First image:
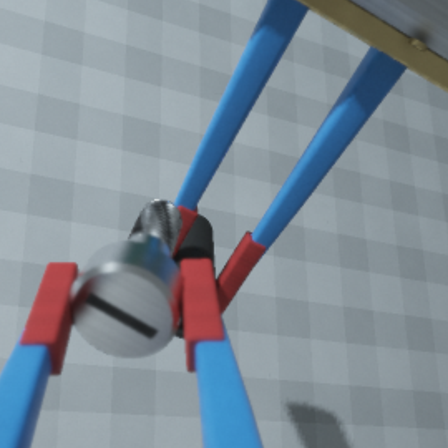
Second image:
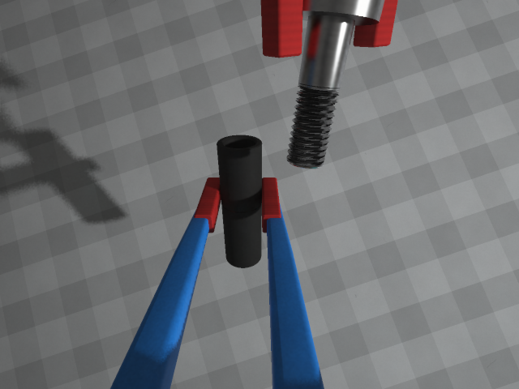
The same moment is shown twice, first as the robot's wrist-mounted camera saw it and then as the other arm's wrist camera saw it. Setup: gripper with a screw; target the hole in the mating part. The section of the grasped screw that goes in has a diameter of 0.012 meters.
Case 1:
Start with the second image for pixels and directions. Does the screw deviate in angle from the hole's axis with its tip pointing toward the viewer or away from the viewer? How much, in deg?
Toward, 3°
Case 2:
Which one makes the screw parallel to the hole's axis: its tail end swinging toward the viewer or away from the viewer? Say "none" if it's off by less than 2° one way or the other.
Toward
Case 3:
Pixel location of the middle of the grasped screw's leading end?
(304, 162)
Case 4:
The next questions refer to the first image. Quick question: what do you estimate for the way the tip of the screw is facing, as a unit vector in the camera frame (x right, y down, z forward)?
[0.15, -0.51, 0.84]
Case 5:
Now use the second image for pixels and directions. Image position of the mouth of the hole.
(239, 141)
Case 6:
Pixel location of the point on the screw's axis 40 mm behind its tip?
(332, 10)
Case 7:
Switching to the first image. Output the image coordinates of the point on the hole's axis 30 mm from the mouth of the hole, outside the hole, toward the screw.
(187, 378)
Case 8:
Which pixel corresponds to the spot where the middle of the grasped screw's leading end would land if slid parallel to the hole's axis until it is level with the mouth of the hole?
(161, 215)
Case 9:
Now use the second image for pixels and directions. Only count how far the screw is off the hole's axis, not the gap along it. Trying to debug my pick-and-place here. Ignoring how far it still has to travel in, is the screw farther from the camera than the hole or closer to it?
Closer
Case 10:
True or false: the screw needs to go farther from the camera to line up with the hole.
True
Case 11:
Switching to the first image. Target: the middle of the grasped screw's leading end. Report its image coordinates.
(161, 218)
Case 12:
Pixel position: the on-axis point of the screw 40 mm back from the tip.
(131, 292)
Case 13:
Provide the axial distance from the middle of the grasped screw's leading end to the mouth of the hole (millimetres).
2.5 mm
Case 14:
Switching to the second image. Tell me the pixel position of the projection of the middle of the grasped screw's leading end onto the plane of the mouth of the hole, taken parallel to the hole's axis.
(304, 169)
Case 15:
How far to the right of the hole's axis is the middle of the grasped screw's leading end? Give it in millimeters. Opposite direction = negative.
23.1
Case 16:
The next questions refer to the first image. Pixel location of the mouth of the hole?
(188, 316)
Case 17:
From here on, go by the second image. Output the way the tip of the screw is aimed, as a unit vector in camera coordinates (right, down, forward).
[-0.10, 0.88, 0.46]
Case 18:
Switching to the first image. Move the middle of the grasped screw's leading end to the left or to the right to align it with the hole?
Right
